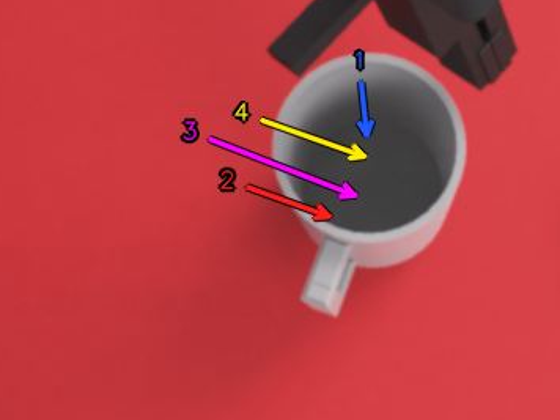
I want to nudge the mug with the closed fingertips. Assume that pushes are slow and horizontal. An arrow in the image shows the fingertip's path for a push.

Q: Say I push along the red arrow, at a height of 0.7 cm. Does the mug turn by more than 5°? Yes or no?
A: Yes

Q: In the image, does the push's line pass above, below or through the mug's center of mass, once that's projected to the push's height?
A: Below it

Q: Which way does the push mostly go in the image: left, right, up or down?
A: right

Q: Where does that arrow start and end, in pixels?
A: From (247, 187) to (329, 216)
